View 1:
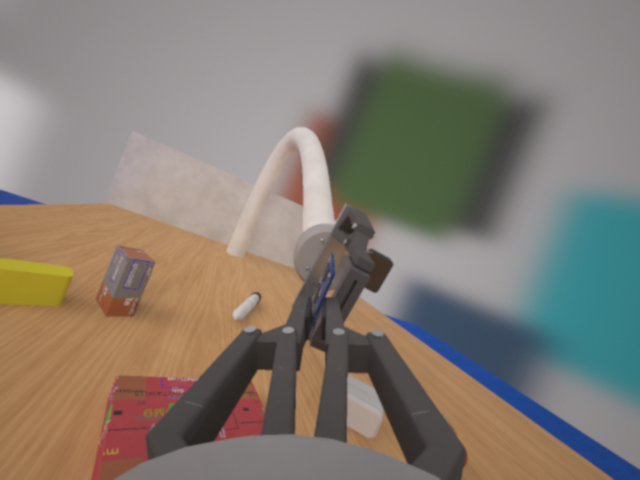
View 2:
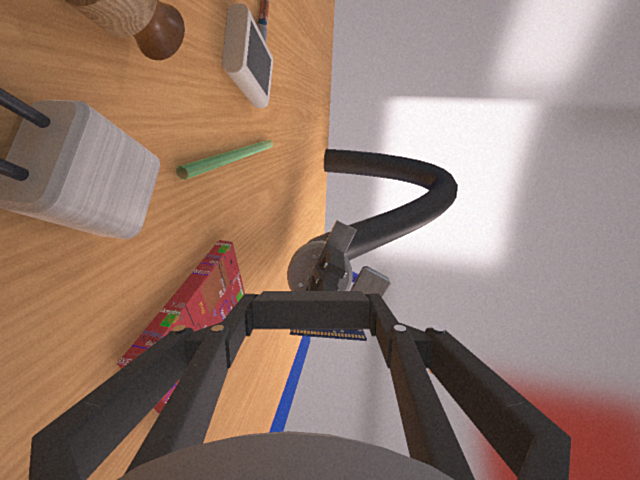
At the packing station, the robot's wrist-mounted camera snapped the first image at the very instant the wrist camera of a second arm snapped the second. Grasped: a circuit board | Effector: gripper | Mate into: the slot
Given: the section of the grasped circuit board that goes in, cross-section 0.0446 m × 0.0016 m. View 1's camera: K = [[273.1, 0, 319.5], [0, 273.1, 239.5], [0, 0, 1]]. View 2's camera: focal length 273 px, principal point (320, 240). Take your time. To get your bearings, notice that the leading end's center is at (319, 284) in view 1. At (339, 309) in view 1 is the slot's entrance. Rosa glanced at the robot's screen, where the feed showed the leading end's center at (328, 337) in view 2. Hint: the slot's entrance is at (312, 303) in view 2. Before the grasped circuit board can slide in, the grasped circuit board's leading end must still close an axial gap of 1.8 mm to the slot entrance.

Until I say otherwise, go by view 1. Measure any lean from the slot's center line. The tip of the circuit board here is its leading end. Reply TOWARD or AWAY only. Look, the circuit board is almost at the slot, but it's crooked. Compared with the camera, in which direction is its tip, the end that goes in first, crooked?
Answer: TOWARD
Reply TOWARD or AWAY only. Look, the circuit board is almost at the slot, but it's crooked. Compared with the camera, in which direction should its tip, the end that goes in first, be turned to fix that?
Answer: AWAY
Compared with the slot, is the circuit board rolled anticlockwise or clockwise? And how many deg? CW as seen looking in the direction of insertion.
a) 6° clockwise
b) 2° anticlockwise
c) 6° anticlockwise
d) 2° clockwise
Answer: c
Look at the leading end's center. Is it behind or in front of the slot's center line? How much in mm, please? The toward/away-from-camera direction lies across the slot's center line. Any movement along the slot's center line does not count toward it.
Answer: 13.9 mm in front
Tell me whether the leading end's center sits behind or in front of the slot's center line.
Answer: In front
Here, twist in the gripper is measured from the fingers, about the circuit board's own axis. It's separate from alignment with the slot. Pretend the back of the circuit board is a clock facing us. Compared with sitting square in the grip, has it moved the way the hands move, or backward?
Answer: It has moved the way the hands move, 21°.
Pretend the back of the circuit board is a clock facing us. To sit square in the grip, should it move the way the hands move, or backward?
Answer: It should move backward, 21°.
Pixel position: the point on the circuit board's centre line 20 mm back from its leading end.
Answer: (318, 296)
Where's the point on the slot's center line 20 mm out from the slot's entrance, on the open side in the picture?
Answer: (338, 322)
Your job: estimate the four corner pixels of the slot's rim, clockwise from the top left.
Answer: (354, 279), (357, 281), (325, 337), (322, 336)
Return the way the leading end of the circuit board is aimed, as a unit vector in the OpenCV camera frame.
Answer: [0.03, -0.20, 0.98]
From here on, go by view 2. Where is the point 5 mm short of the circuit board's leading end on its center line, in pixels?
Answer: (327, 333)
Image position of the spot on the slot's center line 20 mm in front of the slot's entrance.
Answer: (313, 295)
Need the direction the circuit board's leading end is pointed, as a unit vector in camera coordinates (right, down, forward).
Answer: [0.03, 0.12, -0.99]
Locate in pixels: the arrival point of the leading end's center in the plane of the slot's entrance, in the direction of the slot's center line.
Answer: (328, 338)
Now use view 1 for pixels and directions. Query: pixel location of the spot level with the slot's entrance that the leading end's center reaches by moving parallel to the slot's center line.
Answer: (320, 283)
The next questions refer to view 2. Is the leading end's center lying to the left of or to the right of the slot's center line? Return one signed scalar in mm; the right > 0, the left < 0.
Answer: 9.0
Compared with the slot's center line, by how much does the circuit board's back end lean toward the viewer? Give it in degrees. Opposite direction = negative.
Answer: 6
